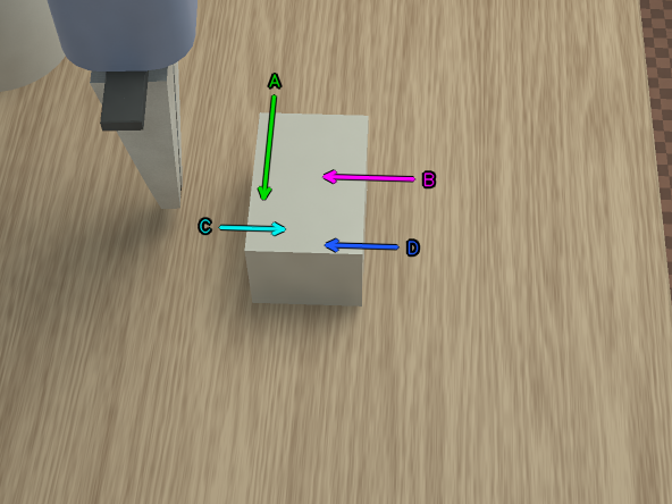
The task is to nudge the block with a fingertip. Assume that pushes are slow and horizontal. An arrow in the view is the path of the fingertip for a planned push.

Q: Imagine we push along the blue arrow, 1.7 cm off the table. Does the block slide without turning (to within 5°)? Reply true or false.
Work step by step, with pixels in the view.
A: The push goes from (396, 247) to (327, 245).
In the view, it goes mostly left.
The center of mass is at (310, 208). Projected to the push's height, it's at (311, 216).
The push's line passes below the center of mass.
Pushing left, below the center of mass, turns it clockwise.
Answer: false
